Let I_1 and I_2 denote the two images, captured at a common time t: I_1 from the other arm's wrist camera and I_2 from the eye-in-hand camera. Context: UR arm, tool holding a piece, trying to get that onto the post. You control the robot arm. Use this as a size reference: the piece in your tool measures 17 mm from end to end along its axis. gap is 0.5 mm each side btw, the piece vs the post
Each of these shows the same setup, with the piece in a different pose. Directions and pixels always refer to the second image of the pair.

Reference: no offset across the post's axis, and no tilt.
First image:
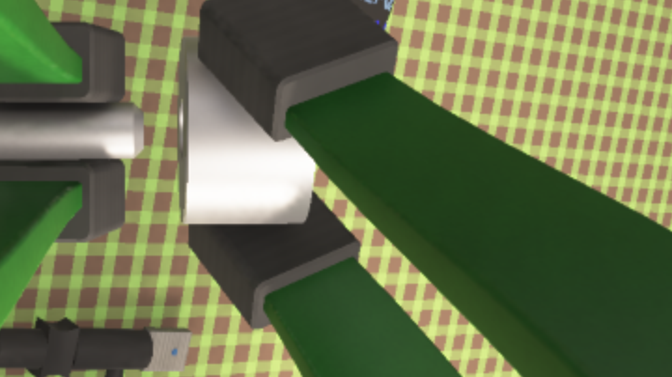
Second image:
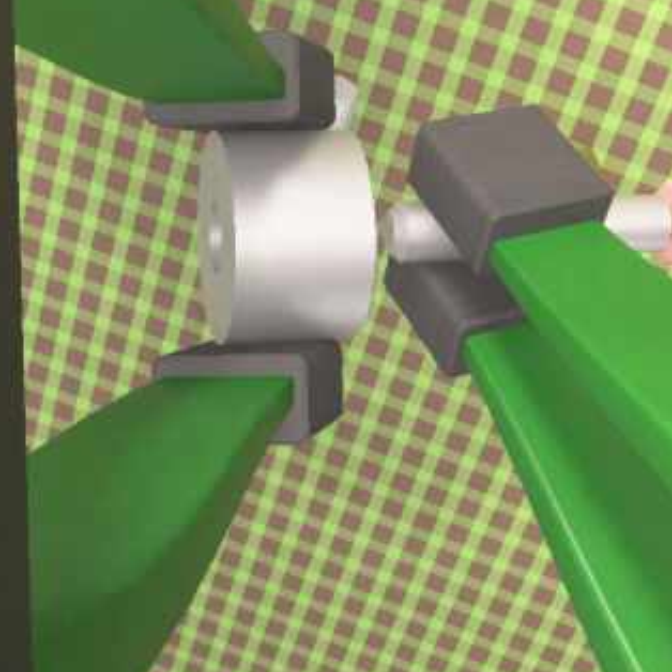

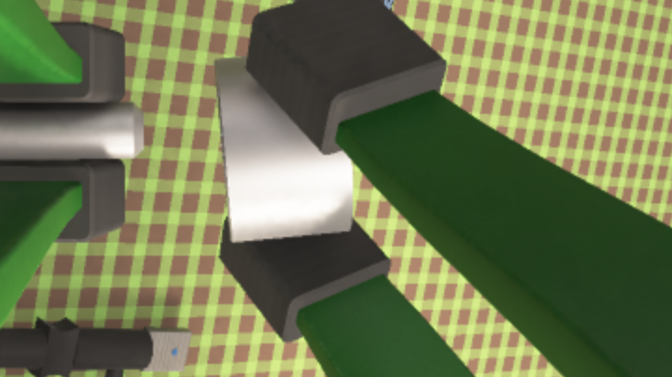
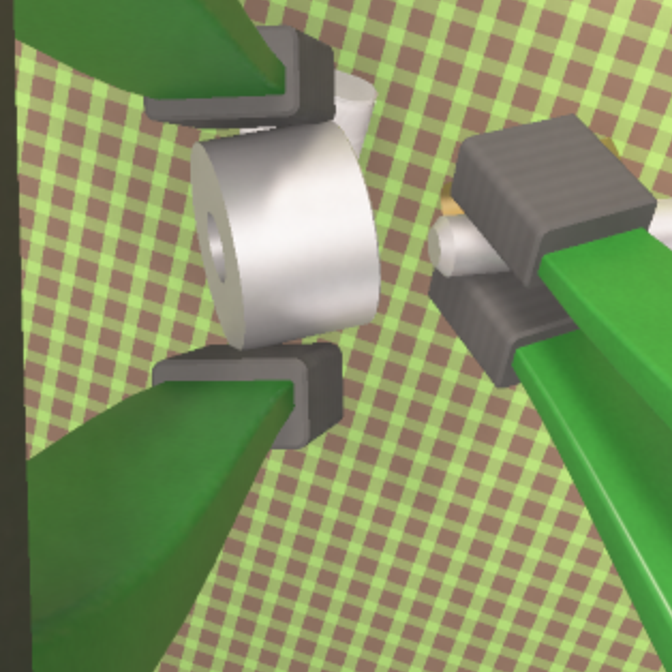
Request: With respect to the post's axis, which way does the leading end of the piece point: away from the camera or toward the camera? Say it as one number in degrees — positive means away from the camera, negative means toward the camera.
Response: -0.5
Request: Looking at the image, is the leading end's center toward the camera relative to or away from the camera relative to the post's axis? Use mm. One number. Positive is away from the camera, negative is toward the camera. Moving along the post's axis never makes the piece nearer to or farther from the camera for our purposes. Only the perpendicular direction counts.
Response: 0.2

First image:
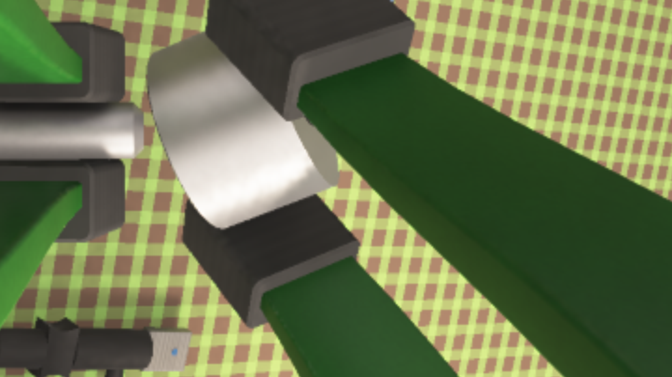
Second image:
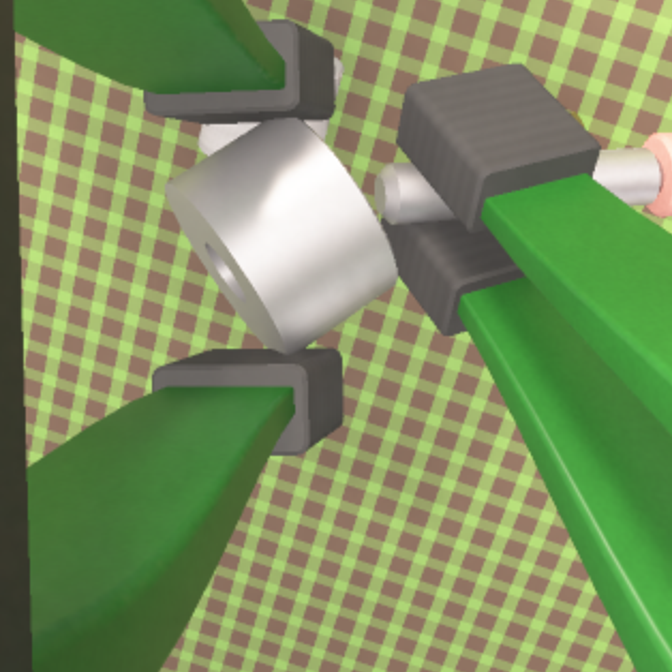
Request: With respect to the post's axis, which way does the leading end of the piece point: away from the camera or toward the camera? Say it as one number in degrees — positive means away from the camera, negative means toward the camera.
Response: 0.0
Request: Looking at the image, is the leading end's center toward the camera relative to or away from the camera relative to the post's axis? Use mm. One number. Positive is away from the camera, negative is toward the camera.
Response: -2.1
